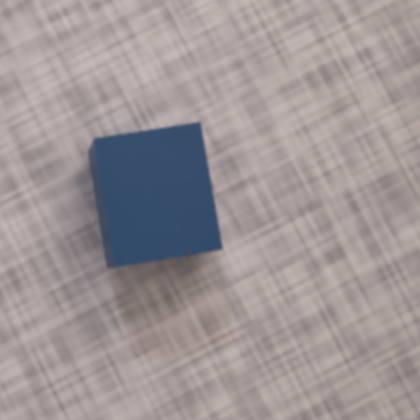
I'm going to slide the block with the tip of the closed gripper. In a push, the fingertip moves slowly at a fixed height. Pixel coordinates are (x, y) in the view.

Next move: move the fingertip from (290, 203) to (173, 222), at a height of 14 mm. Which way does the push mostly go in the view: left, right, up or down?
left

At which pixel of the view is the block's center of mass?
(151, 198)

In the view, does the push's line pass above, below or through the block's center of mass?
Below it

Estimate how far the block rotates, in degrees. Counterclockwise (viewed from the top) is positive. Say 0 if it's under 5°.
-15
